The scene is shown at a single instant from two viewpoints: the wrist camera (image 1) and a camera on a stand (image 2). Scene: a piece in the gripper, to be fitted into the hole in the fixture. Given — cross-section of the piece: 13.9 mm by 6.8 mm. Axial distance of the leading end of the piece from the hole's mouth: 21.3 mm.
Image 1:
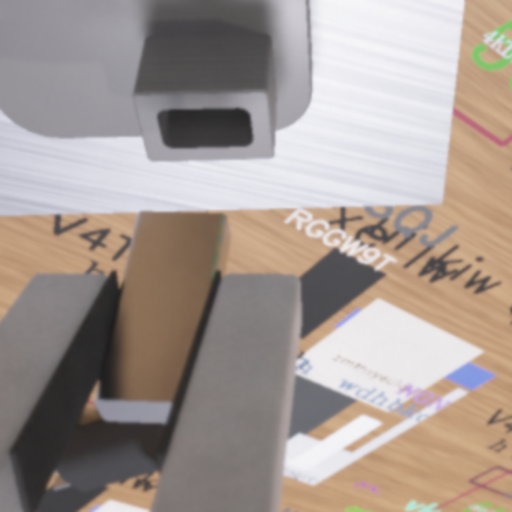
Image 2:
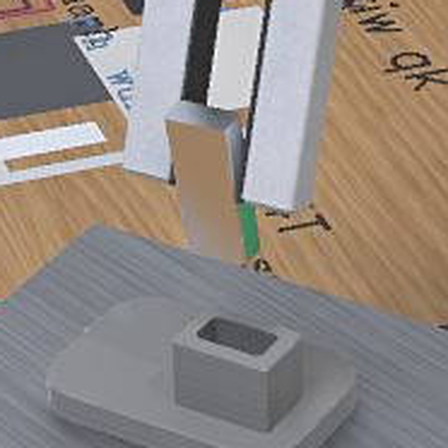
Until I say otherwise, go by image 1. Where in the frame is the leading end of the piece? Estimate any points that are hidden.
(185, 225)
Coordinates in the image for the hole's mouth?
(205, 128)
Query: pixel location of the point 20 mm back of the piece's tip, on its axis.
(163, 337)
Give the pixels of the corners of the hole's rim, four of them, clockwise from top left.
(154, 109), (249, 107), (254, 146), (163, 149)
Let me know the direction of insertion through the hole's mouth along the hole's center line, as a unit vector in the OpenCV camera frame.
[-0.03, -0.76, 0.65]
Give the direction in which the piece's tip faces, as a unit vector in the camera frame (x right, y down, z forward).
[0.04, -0.82, 0.57]
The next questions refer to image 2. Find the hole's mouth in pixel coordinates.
(237, 336)
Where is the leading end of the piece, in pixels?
(224, 249)
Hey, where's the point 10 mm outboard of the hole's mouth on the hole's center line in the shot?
(236, 295)
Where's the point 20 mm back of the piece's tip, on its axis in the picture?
(210, 166)
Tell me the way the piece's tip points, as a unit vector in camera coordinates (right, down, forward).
[0.09, 0.75, 0.66]
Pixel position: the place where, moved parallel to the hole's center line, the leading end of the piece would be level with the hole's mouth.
(226, 337)
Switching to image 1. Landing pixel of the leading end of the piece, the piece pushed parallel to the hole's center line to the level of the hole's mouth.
(196, 135)
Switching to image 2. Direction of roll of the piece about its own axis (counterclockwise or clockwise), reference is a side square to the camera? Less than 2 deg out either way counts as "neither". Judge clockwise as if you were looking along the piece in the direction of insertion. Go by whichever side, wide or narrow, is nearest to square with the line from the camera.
Clockwise
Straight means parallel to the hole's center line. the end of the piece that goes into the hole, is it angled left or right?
right
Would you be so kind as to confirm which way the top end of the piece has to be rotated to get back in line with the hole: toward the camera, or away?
Away
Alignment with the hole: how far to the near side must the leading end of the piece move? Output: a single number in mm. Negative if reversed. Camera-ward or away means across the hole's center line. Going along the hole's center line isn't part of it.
-0.3
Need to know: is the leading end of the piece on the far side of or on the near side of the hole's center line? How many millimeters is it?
0.3 mm to the near side
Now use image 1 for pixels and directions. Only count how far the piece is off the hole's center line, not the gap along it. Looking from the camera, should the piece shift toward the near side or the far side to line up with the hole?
Near side
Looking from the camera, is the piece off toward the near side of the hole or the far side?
Far side
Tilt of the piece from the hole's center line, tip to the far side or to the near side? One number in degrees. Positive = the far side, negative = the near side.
-6.8
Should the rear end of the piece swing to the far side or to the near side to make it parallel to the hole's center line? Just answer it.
Near side
